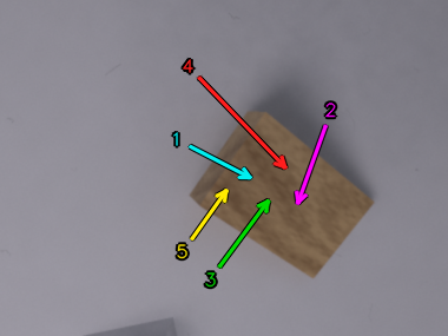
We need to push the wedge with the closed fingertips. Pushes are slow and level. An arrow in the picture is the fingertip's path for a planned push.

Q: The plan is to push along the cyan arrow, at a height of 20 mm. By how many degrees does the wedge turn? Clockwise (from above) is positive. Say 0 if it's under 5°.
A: 0
